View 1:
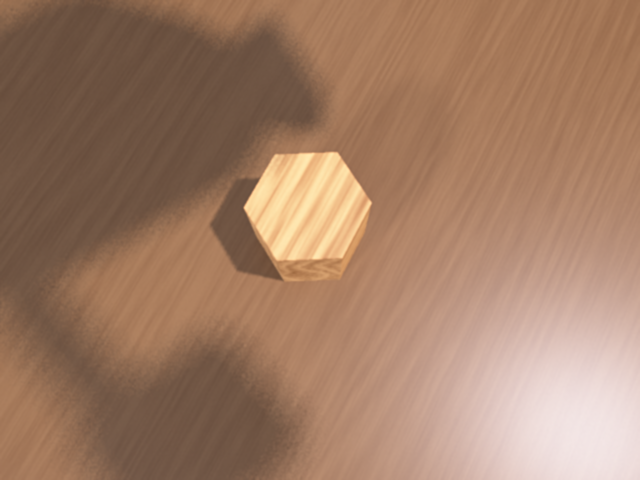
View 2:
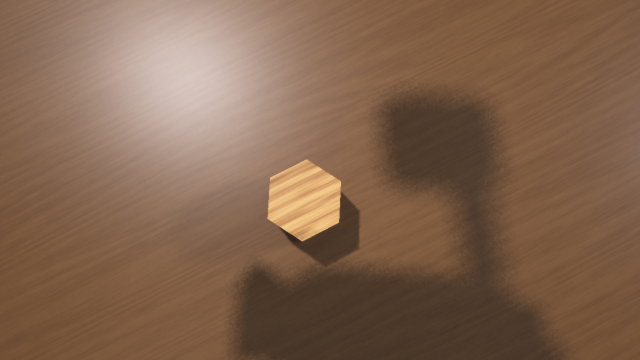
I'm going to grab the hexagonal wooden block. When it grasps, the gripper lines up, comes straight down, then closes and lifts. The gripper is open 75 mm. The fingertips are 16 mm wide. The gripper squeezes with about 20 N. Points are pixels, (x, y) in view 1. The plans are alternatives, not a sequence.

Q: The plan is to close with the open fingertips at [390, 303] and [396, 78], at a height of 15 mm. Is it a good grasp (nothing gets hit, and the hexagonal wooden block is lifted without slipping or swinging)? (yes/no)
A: no

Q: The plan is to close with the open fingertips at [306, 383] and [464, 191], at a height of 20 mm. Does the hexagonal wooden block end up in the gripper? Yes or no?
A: No

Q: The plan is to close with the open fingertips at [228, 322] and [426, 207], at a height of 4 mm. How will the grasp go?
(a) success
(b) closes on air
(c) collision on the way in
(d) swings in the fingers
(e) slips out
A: a

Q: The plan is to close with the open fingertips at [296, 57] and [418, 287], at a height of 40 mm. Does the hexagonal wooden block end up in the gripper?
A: No

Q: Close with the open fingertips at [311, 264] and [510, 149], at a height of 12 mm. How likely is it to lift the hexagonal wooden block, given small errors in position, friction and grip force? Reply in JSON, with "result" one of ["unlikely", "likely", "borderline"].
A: {"result": "unlikely"}

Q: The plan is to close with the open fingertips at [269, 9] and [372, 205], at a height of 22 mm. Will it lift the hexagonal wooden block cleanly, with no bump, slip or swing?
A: No.
